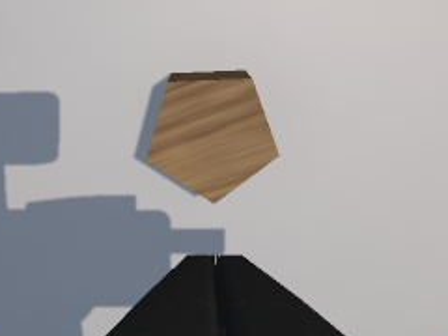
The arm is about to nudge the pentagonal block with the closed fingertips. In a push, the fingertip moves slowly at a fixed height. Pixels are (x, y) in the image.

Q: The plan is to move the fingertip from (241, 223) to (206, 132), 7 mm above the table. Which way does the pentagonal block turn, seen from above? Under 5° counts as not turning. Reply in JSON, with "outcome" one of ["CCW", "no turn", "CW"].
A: {"outcome": "CW"}
